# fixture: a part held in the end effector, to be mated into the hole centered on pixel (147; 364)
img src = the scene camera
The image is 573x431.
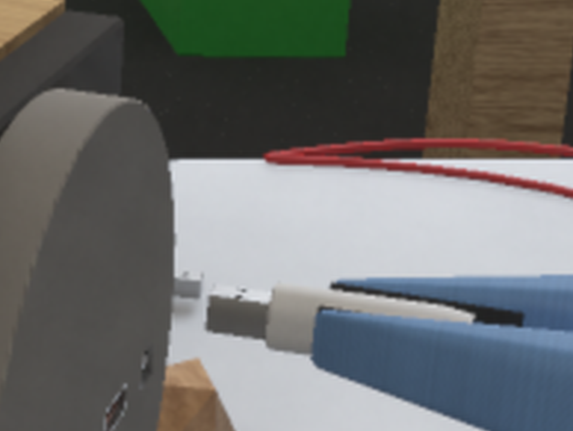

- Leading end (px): [210, 306]
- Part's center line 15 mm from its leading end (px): [286, 317]
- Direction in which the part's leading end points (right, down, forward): [-0.97, -0.12, 0.20]

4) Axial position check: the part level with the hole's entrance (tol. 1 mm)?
No
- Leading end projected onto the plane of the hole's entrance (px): [154, 297]
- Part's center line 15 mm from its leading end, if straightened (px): [285, 319]
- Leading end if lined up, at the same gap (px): [202, 373]

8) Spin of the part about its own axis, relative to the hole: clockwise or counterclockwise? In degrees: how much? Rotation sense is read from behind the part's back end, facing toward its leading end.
Can't tell exactly from this view: somewhere between 11° clockwise and 23° counterclockwise. I'd look again from closer, or from another side.

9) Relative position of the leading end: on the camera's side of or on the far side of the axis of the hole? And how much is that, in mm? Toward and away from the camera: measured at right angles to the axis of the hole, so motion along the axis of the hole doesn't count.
Can't tell exactly from this view: somewhere between 13.0 mm to the camera's side and 1.0 mm to the camera's side. A closer look or another angle would help.

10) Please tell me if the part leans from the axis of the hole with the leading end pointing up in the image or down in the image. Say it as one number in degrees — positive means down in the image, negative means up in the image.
1
